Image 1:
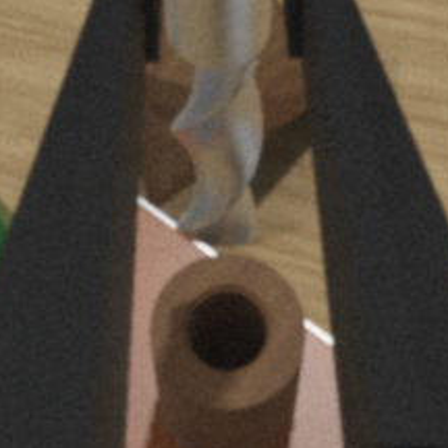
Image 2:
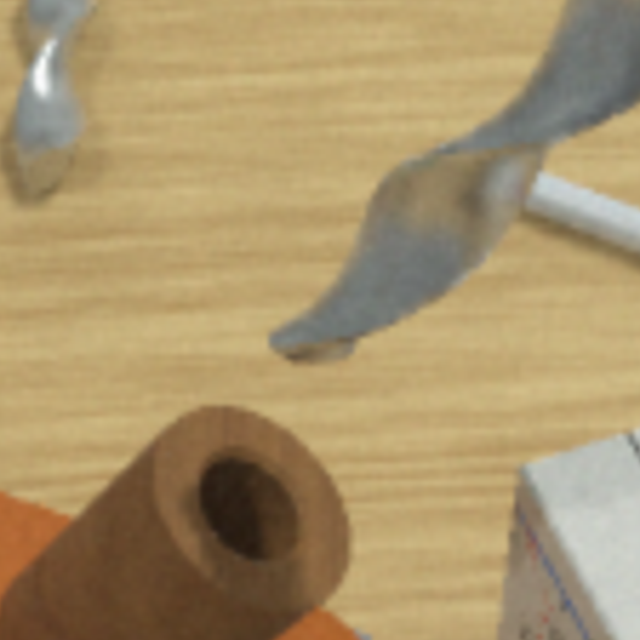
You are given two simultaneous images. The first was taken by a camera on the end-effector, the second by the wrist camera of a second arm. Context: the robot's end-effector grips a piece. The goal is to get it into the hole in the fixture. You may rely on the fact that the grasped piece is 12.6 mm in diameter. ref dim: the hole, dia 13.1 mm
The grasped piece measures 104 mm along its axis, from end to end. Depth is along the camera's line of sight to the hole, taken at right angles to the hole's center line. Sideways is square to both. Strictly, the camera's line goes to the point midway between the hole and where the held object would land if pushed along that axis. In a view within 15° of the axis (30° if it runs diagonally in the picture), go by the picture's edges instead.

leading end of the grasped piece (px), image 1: (215, 229)
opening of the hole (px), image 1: (227, 328)
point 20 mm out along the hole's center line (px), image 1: (227, 286)
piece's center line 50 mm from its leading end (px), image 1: (217, 62)
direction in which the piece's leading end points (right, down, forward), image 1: [0.00, 0.62, 0.78]
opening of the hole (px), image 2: (255, 506)
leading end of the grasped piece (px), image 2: (313, 340)
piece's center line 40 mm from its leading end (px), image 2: (558, 95)
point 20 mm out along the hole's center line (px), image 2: (361, 413)
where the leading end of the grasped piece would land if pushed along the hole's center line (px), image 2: (203, 444)
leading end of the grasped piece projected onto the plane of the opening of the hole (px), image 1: (216, 278)
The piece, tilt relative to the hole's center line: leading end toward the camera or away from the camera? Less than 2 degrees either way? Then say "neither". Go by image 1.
toward
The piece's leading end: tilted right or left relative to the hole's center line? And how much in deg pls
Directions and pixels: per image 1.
left, 1 degree
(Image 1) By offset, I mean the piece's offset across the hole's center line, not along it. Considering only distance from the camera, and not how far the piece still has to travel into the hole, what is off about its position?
It is too far from the camera
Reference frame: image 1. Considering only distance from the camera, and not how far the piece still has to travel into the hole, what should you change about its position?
Move it closer to the camera
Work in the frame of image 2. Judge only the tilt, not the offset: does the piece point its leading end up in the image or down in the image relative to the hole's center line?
down
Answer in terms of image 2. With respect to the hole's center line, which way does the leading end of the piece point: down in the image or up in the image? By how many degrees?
down, 2 degrees
